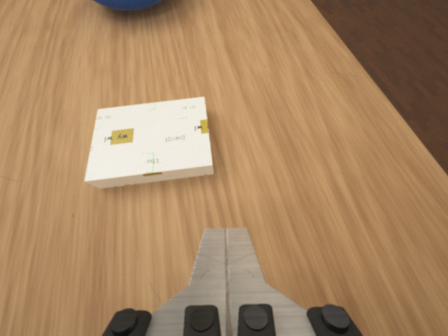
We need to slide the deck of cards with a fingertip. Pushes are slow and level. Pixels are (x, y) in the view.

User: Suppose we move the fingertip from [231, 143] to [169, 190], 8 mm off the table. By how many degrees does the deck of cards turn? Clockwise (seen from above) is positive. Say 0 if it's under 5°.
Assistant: 41

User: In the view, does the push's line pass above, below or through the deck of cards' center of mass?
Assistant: Below it

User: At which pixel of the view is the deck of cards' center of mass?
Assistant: [154, 140]

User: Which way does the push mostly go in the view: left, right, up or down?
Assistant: left
